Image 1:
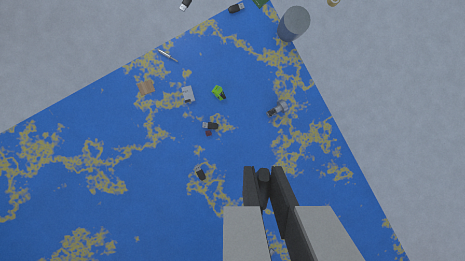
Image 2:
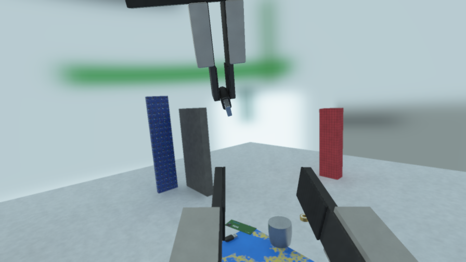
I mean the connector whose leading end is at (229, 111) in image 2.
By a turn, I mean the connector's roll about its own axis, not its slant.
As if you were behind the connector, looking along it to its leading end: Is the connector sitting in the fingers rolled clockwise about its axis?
Yes
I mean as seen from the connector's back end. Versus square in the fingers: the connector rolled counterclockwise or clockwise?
Clockwise
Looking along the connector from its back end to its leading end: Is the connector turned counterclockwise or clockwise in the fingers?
Clockwise
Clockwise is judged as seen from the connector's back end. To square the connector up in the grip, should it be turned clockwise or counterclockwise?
Counterclockwise
